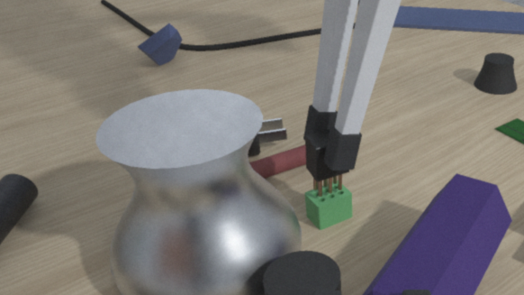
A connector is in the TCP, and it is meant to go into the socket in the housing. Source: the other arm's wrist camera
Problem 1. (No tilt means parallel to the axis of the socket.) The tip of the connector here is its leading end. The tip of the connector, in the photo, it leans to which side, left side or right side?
left
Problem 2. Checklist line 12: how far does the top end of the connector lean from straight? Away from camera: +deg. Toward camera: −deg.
-5°
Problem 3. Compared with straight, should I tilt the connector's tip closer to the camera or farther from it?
Closer to the camera.
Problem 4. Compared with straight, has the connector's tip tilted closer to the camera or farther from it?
Farther from the camera.
